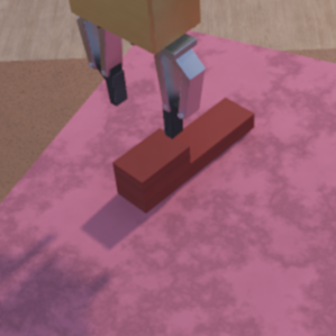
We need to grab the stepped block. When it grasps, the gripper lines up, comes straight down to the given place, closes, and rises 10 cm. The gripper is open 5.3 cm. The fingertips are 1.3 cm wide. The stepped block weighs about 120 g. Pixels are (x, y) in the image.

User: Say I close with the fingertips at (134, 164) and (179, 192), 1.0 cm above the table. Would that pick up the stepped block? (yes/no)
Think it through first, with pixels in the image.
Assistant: Way in: clear.
The fingers overlap it by 2.8 cm from their tips.
Width at the pads: 3.5 cm
Once gripped, the pads press on it head-on.
Weight: about 120 g
Center of mass: (177, 155), 2.8 cm horizontally from the middle of where it's gripped
The pads can hold that.
Answer: yes
